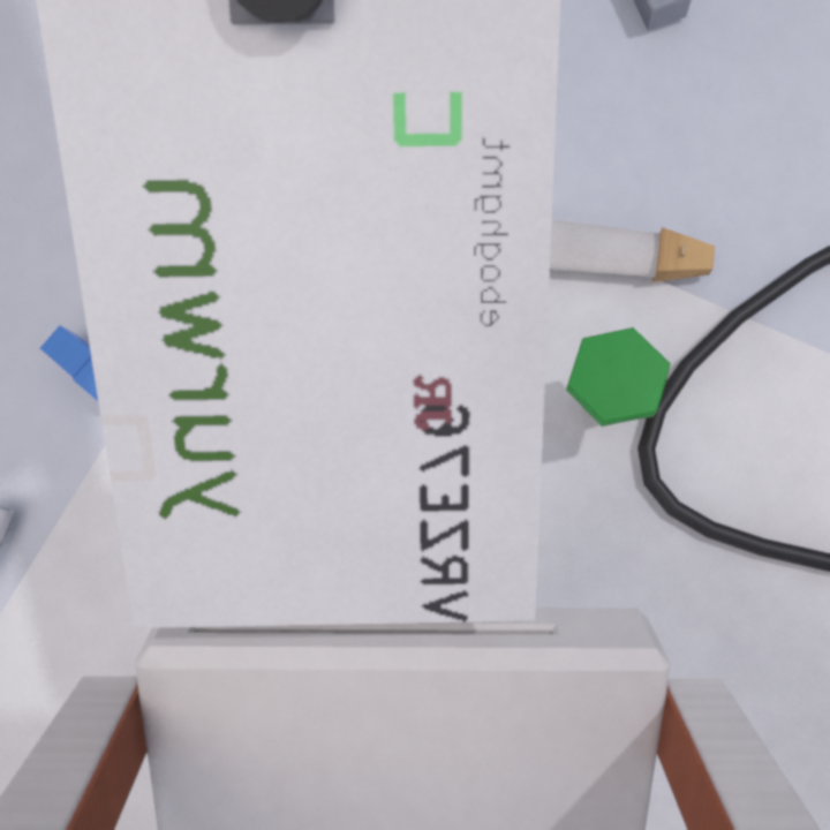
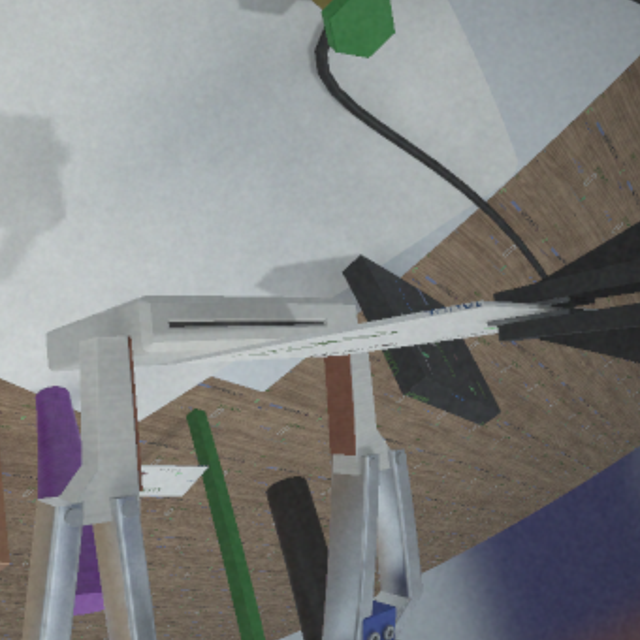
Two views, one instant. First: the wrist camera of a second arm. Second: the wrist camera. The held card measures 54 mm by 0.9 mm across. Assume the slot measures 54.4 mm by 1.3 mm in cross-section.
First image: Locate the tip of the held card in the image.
x=334, y=623

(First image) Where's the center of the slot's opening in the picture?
x=374, y=628

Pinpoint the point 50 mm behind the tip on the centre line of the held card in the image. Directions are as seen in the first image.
x=313, y=250

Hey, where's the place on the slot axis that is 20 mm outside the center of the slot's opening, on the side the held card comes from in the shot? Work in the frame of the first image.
x=373, y=510

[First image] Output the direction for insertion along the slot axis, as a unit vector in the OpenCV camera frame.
[-0.01, 0.94, 0.33]

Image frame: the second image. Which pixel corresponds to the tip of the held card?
x=263, y=357

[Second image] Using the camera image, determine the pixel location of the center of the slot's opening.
x=255, y=322

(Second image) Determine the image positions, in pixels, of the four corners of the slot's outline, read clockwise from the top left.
x=173, y=321, x=322, y=320, x=323, y=324, x=174, y=327

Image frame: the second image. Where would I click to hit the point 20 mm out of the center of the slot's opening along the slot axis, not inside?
x=303, y=312

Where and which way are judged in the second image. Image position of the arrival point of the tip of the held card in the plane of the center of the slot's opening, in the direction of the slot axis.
x=244, y=360

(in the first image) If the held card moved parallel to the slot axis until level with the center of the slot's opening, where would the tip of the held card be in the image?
x=336, y=673

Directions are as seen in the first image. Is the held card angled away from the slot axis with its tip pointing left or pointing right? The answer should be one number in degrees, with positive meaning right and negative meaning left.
+1

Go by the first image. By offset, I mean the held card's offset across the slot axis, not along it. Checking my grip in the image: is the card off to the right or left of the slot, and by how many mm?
Left, 5.6 mm

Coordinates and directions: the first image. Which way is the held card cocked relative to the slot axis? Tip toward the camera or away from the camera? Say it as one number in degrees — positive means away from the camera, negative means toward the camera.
-1

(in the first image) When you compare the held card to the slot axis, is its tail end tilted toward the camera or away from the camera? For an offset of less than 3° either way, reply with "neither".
neither

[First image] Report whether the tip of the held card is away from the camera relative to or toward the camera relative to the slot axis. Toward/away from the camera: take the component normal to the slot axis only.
toward

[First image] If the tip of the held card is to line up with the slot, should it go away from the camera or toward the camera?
away
